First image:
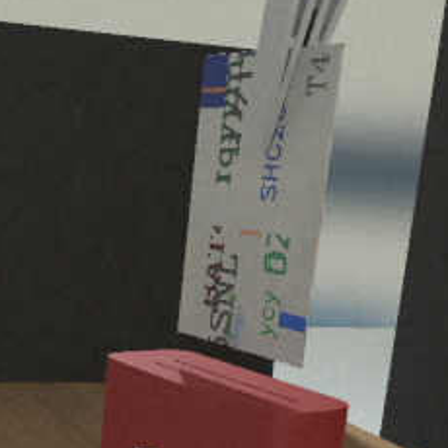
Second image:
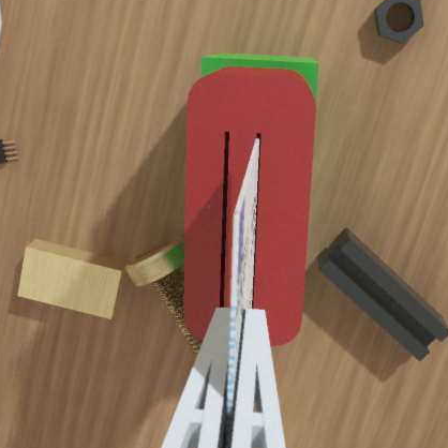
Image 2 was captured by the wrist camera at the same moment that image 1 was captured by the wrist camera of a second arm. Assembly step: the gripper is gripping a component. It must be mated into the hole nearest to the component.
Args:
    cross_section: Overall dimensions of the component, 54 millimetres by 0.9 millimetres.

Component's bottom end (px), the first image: [235, 348]
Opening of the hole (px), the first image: [231, 379]
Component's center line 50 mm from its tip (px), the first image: [254, 179]
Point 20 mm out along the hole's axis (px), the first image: [238, 314]
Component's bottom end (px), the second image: [253, 237]
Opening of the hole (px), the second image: [254, 228]
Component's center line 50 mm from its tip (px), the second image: [243, 301]
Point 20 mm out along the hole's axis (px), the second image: [251, 247]
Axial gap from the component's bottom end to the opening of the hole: 9.7 mm
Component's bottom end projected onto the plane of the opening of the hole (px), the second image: [254, 228]
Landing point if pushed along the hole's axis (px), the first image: [231, 379]
